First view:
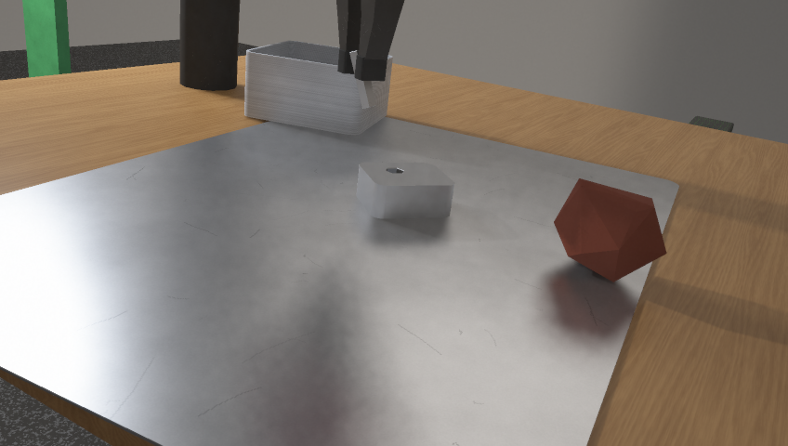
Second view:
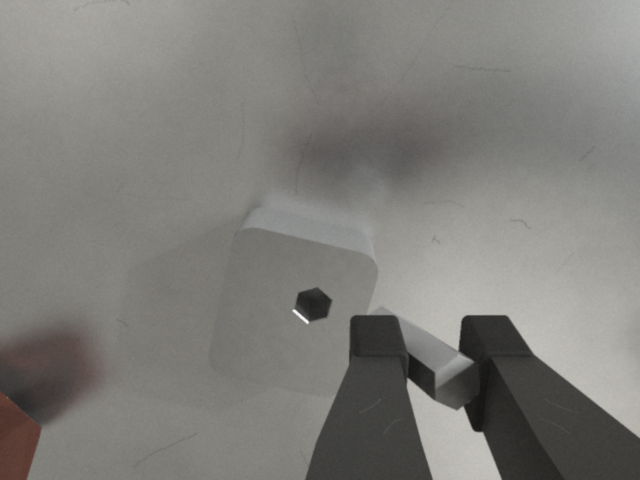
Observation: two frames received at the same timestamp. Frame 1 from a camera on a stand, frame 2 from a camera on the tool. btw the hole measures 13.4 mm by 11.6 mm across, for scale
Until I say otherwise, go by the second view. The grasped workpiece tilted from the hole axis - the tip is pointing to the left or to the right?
Left
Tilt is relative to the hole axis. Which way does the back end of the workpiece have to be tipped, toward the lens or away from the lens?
Away from the lens
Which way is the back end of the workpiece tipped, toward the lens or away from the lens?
Toward the lens
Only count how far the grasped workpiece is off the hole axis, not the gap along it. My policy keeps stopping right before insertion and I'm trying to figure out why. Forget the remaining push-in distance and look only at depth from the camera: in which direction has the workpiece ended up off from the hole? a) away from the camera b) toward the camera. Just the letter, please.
b
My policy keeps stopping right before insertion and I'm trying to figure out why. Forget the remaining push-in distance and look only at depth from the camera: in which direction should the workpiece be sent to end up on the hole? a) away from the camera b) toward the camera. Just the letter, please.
a
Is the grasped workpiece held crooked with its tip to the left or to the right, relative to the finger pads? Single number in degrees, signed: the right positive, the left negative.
-16
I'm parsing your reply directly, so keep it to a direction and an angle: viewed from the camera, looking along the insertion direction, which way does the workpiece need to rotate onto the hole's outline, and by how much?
clockwise 14°
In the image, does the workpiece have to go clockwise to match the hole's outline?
Yes.
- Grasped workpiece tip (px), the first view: [369, 106]
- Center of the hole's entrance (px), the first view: [394, 170]
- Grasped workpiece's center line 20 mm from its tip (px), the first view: [362, 77]
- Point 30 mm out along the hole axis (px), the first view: [399, 129]
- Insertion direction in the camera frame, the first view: [-0.11, 0.92, 0.37]
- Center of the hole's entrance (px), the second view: [312, 305]
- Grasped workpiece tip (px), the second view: [381, 326]
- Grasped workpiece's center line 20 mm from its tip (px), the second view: [415, 351]
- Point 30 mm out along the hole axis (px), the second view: [309, 351]
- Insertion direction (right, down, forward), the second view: [0.02, -0.33, 0.94]
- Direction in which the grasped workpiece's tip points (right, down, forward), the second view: [-0.27, -0.13, 0.95]
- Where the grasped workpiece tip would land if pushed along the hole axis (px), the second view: [370, 267]
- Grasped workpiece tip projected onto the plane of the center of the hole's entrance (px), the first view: [363, 163]
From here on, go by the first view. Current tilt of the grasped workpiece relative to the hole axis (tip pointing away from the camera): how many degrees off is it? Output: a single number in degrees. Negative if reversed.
-8
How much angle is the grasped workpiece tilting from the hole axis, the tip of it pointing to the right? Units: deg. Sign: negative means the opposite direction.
19
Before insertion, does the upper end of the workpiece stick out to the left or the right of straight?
left
